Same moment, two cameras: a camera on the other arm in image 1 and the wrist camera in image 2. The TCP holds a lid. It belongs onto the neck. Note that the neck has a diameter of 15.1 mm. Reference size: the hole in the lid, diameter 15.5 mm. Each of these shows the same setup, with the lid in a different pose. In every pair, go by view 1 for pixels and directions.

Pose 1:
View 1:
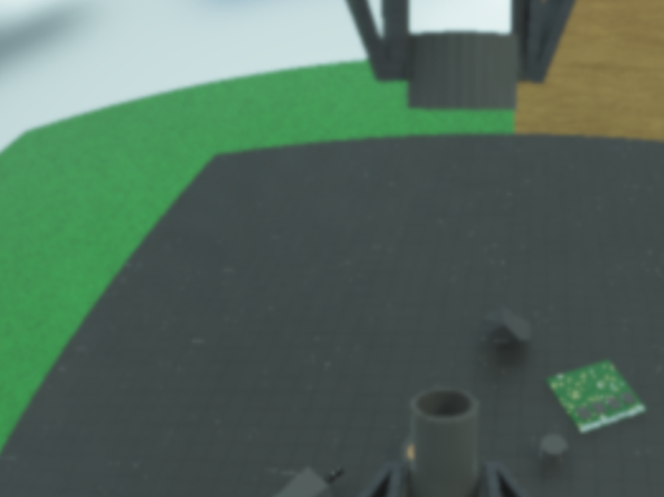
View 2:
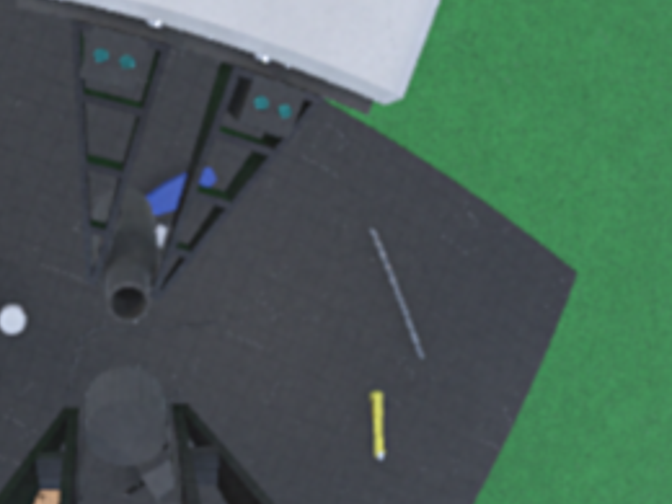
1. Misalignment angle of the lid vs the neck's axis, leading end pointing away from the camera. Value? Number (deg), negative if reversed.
0
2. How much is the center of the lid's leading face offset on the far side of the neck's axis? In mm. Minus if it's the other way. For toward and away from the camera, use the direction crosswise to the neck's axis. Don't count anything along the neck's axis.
-3
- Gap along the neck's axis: 63 mm

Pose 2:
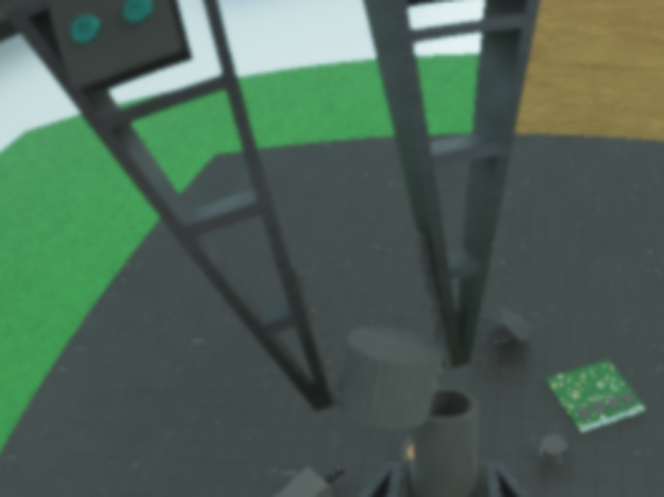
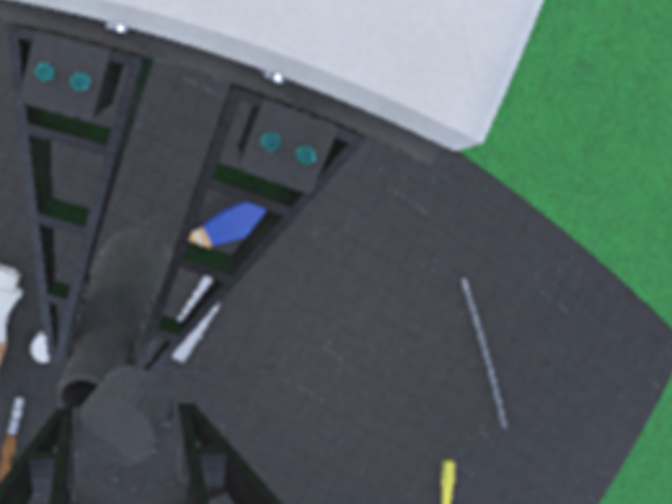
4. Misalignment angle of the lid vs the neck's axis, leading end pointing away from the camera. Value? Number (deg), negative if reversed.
-3
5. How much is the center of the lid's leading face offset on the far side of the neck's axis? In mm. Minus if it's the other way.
-7
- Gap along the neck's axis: 4 mm

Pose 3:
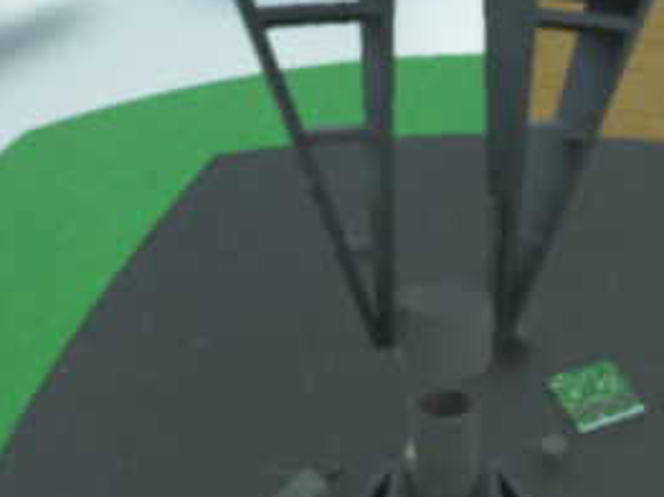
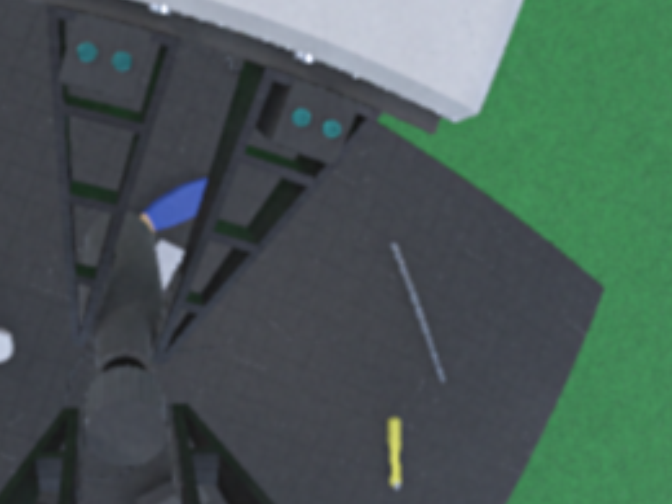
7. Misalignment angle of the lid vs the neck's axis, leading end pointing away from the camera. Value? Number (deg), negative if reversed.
0
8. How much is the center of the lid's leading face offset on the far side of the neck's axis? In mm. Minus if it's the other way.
0
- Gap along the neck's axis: 11 mm

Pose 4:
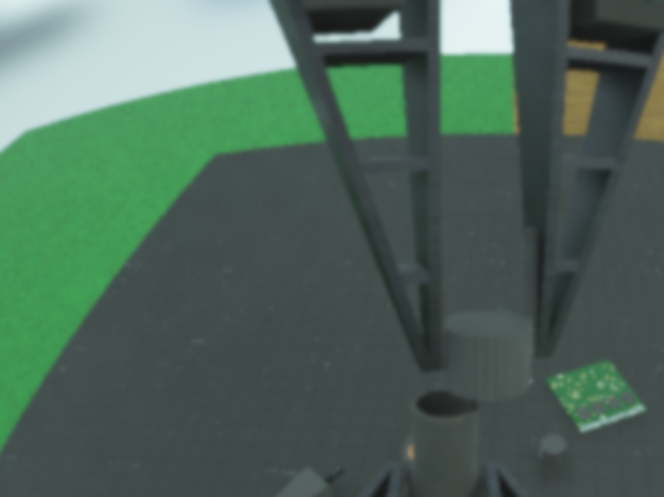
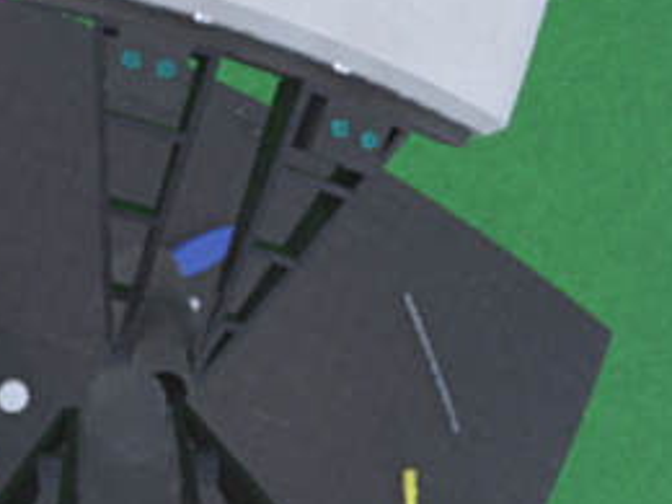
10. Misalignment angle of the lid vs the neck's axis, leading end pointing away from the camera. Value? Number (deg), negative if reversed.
-5
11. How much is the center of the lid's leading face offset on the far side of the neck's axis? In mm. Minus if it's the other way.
3
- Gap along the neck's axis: 4 mm
